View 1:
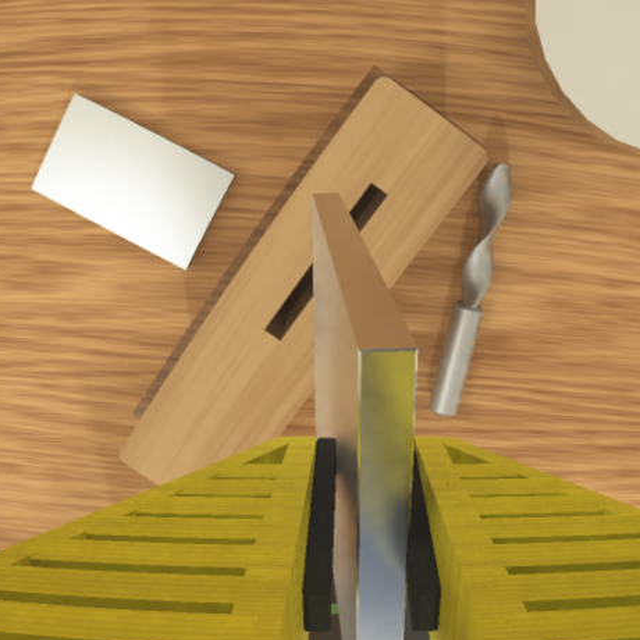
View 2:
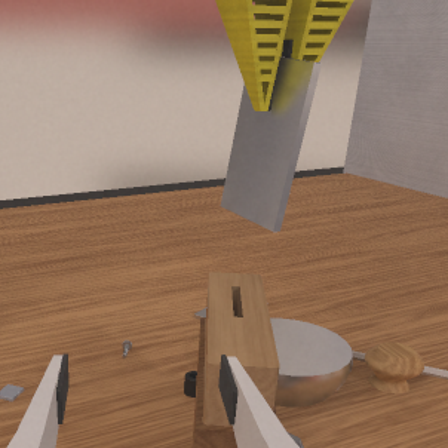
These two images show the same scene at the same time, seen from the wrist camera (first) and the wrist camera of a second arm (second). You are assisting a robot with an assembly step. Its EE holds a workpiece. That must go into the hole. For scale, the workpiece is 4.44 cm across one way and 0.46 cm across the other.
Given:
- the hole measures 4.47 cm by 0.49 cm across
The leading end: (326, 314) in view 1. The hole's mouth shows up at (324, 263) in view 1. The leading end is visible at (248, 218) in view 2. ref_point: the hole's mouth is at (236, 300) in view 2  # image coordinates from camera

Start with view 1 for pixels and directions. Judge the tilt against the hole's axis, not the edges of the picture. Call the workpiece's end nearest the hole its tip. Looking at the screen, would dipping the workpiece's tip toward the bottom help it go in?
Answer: Yes
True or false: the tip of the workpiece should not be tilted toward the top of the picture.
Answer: True
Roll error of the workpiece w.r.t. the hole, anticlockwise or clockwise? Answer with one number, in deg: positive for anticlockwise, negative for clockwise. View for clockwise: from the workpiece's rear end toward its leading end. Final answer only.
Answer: 36.0
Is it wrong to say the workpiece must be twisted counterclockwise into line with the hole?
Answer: Yes
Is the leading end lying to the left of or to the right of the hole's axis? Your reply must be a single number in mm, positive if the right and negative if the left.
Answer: 1.9
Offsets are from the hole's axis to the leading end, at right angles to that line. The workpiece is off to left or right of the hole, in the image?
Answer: Right
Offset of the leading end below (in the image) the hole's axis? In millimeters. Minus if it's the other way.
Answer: 0.9
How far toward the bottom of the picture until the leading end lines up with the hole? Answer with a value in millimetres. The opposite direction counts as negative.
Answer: -0.9
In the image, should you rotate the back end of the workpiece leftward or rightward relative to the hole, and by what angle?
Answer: Leftward, 5.4°
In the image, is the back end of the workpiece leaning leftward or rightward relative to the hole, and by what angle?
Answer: Rightward, 5.4°
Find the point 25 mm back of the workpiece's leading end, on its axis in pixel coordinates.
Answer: (337, 365)
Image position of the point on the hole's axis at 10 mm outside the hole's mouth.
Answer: (323, 271)
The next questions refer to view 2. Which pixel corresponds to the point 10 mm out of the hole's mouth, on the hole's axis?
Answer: (238, 284)
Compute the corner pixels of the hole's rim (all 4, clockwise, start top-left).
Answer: (231, 286), (239, 286), (243, 317), (233, 316)
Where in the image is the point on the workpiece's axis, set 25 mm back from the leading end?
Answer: (259, 170)
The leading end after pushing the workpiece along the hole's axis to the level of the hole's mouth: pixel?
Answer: (240, 300)
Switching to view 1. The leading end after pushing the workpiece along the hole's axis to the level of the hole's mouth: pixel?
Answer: (332, 266)
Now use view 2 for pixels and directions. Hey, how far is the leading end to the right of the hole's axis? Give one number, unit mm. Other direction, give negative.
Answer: 2.0
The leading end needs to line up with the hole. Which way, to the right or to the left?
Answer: Left
